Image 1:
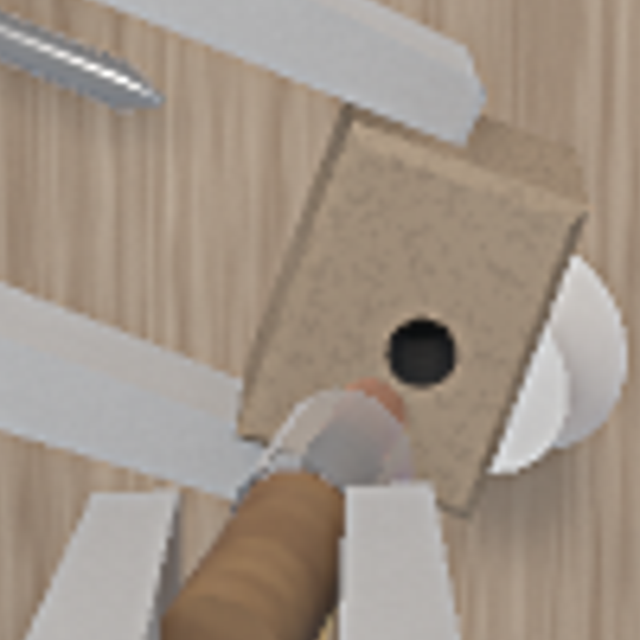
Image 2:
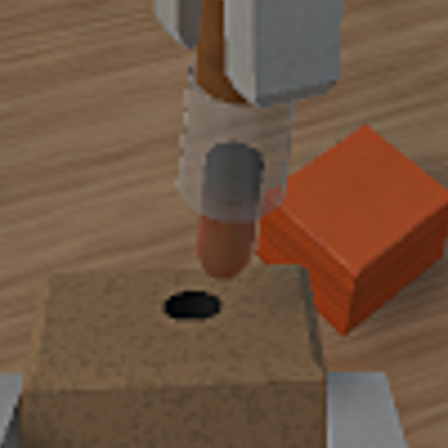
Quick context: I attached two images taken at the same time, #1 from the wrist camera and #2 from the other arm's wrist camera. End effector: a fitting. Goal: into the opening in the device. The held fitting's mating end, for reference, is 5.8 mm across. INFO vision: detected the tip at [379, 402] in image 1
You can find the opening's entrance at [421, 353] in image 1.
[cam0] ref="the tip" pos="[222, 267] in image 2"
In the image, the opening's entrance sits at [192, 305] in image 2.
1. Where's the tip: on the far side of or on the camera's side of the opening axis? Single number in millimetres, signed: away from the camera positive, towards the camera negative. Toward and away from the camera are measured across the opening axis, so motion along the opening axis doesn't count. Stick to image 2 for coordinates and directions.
-2.7
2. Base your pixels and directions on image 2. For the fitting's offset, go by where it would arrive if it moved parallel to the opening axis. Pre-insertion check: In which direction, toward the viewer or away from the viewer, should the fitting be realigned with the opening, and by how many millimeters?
Away from the viewer, 2.7 mm
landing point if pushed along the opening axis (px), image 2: [221, 318]
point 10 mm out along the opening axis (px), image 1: [423, 406]
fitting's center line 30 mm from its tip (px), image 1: [268, 584]
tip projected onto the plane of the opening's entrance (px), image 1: [379, 374]
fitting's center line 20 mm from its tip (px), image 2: [241, 100]
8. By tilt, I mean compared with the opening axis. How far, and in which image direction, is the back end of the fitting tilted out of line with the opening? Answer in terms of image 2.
5° to the right
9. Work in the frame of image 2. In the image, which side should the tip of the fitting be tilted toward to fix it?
Right
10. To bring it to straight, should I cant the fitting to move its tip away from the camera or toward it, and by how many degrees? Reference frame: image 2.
Tip toward the camera, 14°
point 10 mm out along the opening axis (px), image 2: [193, 212]
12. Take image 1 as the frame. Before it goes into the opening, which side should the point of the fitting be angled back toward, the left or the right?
It should be angled back toward the left.
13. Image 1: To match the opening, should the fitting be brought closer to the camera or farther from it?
Closer
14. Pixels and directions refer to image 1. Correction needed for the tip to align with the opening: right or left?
right
